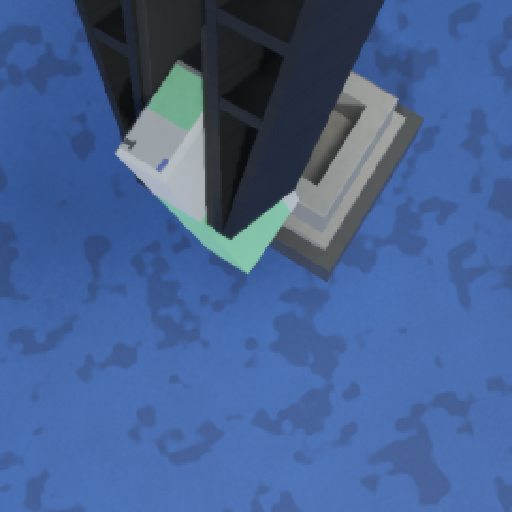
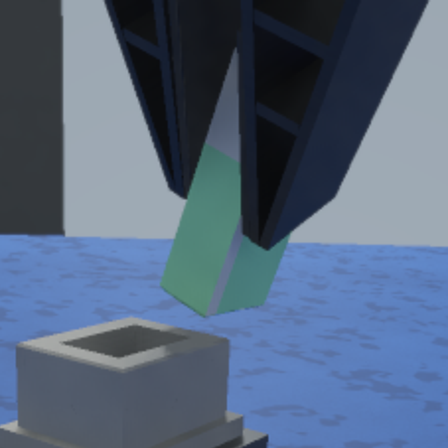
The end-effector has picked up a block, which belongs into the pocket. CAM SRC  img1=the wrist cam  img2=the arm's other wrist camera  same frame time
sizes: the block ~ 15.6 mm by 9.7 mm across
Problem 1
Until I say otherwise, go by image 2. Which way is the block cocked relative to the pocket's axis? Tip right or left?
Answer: left
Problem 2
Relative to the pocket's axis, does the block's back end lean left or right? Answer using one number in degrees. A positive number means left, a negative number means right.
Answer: -15
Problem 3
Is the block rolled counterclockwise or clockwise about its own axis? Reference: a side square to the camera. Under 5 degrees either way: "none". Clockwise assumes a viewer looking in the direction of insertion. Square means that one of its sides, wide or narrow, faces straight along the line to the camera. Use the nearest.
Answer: clockwise
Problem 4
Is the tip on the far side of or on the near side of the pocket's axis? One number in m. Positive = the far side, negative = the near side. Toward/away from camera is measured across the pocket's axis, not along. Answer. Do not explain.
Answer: 0.017
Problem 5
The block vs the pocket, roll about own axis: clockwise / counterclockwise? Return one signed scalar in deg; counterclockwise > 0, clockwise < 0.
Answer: -3
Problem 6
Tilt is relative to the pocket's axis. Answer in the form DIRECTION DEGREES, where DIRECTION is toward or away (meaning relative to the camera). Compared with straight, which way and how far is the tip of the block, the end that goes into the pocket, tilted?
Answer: away 12
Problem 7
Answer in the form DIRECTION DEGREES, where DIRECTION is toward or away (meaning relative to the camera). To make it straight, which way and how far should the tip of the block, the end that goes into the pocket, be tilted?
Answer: toward 12
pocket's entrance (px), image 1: (316, 130)
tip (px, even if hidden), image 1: (254, 226)
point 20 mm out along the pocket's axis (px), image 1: (320, 87)
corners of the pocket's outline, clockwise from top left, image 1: (315, 74), (367, 105), (317, 186), (265, 155)
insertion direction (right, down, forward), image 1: [0.06, -0.01, 1.00]
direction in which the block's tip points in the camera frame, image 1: [0.33, 0.16, 0.93]
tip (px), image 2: (211, 299)
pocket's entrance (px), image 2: (127, 340)
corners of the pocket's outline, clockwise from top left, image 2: (58, 343), (134, 324), (192, 337), (119, 358)
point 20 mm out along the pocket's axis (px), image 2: (129, 195)
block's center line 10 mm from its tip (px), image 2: (231, 242)
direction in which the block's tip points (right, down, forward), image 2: [-0.34, 0.80, 0.50]
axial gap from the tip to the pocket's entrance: 0.003 m
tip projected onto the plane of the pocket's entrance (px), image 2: (210, 318)
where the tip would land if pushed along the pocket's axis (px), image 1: (254, 230)
